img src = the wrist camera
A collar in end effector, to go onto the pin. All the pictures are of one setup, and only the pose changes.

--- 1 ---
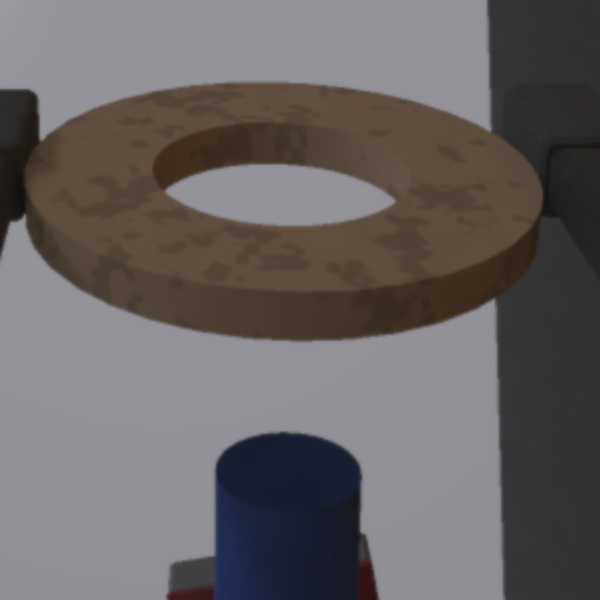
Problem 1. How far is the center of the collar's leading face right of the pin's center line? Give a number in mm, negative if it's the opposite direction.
-1.2

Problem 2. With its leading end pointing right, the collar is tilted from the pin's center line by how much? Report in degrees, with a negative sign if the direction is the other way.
-1

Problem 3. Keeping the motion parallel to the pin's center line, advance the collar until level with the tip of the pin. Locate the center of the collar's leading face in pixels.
(276, 396)

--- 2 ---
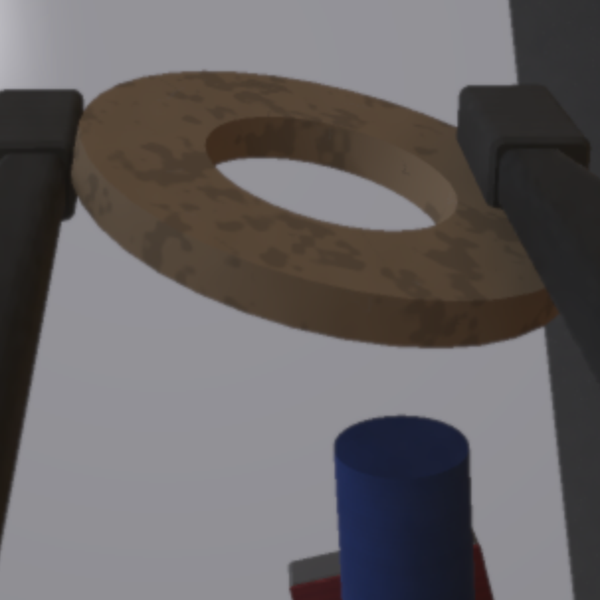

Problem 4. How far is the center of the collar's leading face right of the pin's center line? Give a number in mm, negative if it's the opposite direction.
-6.7

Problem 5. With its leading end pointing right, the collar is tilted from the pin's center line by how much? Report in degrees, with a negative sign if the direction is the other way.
-16

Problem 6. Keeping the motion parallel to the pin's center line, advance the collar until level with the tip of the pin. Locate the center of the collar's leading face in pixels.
(333, 447)

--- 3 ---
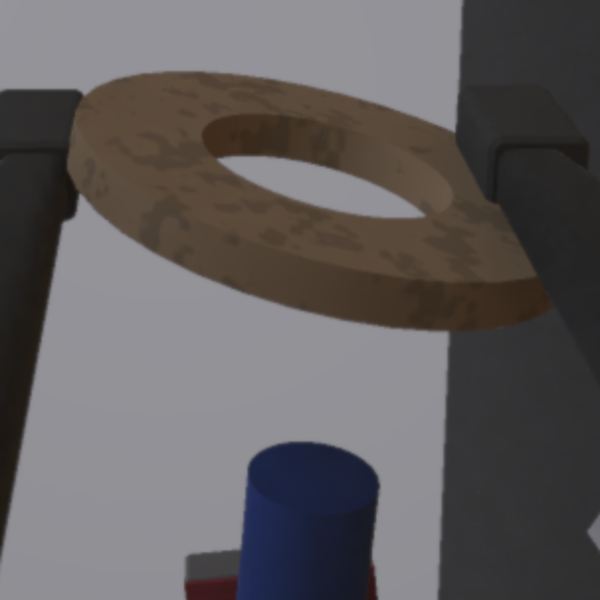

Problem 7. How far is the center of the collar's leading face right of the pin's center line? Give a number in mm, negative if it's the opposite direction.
-2.4

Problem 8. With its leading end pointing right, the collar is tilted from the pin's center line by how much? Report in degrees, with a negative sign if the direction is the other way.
-9

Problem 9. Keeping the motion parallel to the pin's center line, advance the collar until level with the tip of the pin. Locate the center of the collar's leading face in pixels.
(289, 470)

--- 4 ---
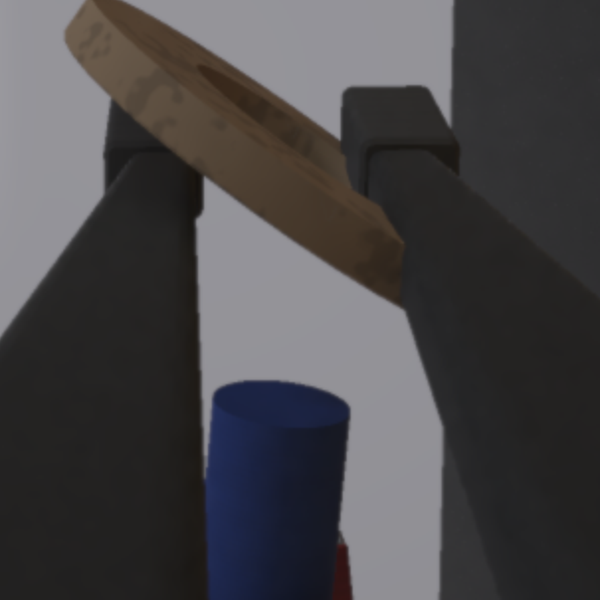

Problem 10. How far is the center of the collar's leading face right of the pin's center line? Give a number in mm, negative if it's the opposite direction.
-2.7

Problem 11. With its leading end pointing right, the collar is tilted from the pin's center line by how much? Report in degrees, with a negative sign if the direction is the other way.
-30

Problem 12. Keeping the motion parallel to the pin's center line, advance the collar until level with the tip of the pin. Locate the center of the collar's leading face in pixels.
(253, 399)

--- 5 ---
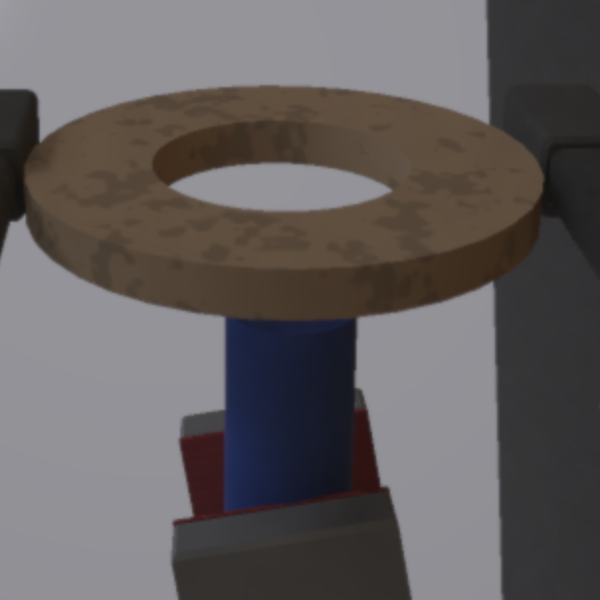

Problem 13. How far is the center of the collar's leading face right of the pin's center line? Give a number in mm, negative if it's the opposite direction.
-1.3

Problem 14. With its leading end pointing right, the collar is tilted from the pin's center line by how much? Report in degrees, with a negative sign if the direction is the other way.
0

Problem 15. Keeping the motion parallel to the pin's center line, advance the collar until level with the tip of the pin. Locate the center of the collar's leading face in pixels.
(278, 322)

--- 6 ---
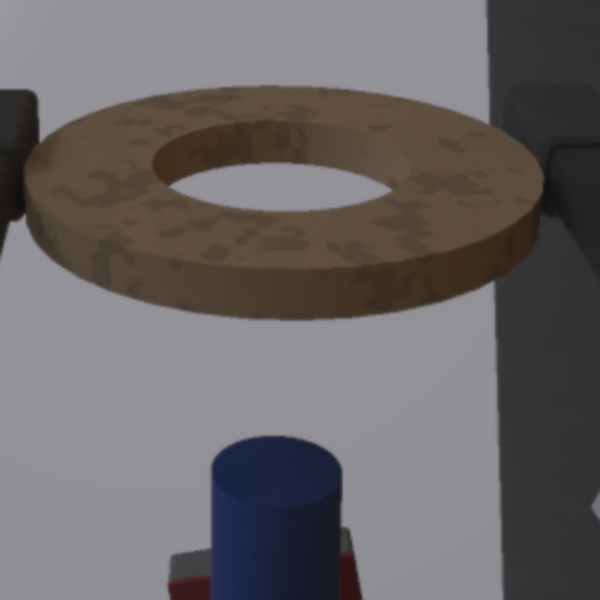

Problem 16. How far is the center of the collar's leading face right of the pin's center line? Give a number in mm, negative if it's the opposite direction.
0.0

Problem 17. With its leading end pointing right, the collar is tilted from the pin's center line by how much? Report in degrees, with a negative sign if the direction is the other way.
0

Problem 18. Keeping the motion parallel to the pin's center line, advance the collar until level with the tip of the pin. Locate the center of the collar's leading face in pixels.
(276, 469)

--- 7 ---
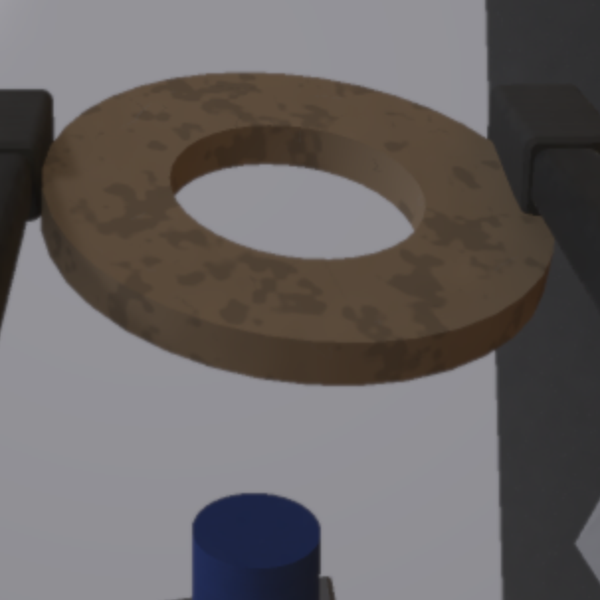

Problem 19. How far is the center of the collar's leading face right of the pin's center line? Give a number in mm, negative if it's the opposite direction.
3.1

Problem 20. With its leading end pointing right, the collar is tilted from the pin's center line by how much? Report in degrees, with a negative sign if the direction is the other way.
-6

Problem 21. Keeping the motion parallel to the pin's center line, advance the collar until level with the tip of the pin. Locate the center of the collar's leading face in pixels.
(286, 528)

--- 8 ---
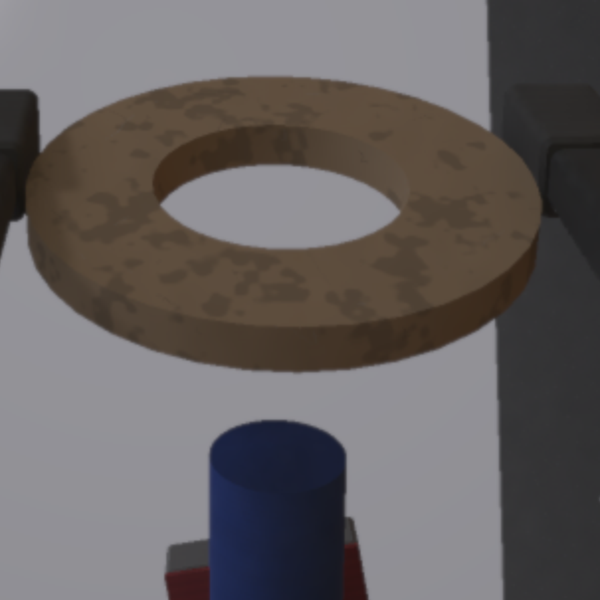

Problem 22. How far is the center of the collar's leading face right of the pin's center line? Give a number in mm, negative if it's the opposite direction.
-0.1

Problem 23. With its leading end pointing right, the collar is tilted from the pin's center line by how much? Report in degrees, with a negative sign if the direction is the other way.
-1

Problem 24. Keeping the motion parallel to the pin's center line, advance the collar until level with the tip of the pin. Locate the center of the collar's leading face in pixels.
(276, 424)
